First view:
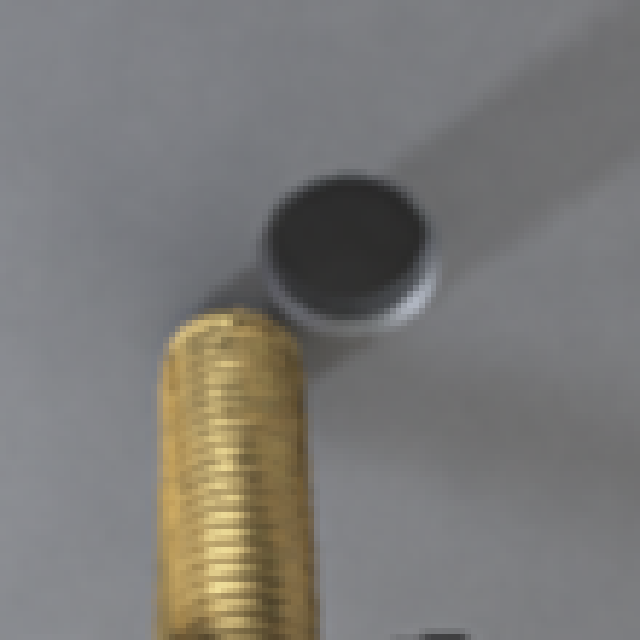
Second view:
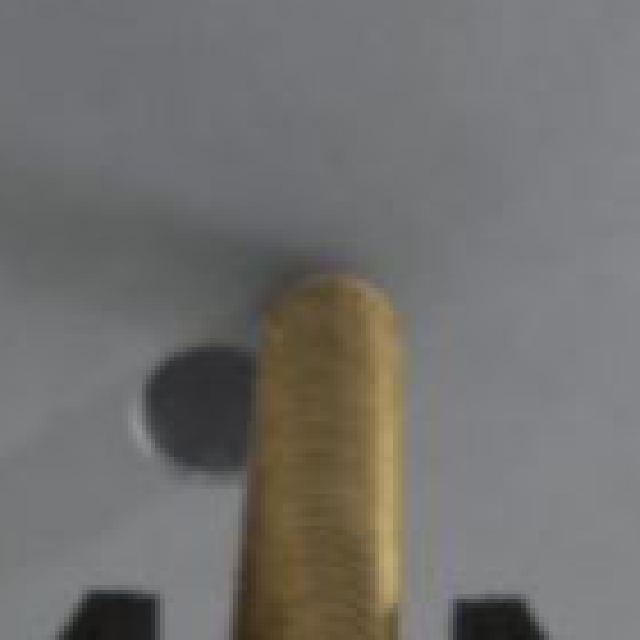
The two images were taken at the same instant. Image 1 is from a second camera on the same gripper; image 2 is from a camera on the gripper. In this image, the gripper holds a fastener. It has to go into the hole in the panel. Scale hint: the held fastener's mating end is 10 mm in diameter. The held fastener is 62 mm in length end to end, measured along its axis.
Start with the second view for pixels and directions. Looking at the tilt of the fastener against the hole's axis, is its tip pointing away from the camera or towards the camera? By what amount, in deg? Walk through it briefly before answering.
Tip at (331, 333)
30 mm back along its center line: (318, 559)
If it were straight, that would be at (330, 572)
The difference has a component of 11.6 px towards the camera
At about 13.48 px/mm, that's 11.6 / 13.48 = 0.9 mm
Its back end leans asin(0.9 / 30) = 2° that way, so its tip points away from the camera
Final answer: 2° away
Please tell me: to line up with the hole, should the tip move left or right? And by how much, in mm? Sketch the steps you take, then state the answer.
Tip at (331, 333), hole at (214, 415)
Gap along the axis ≈ 1.2 mm
Pushed straight in, it lands at (331, 326)
Its miss has a component of 112.9 px right
Scale that way ≈ 13.72 px/mm
Offset = 112.9 / 13.72 = 8.2 mm
Final answer: 8.2 mm left
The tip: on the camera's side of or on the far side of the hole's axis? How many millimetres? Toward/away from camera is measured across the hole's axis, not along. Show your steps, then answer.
The second view: tip at (331, 333), hole at (214, 415)
The first view: tip at (232, 368), hole at (350, 255)
Let g be the gap along the axis, d the offset away from the second view's camera, and s the offset to the right in the second view
s ≈ 8.2 mm
In the second view it looks -6.5 mm out along the axis: 0.52 g + 0.85 d - 0.04 s = -6.5
In the first view it looks 7.4 mm out along the axis: 0.45 g - 0.89 d - 0.04 s = 7.4
Solving: g = 1.3 mm, d = -8.0 mm
Final answer: 8.0 mm to the camera's side
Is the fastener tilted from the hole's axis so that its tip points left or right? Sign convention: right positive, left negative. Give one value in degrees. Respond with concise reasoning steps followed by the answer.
Tip at (331, 333)
30 mm back along its center line: (318, 559)
If it were straight, that would be at (330, 572)
The difference has a component of 12.6 px left
At about 16.3 px/mm, that's 12.6 / 16.3 = 0.8 mm
Its back end leans asin(0.8 / 30) = 2° that way, so its tip points right
Final answer: +2
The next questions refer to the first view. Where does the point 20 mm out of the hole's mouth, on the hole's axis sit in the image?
(358, 403)
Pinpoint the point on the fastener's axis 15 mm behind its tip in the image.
(235, 488)
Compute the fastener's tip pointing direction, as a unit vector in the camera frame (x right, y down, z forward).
[-0.03, -0.53, 0.85]
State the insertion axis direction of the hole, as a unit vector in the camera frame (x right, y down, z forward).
[0.00, -0.50, 0.86]
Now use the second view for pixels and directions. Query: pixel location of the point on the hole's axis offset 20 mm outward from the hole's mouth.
(201, 570)
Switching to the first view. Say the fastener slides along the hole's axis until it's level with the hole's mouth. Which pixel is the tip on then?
(232, 360)
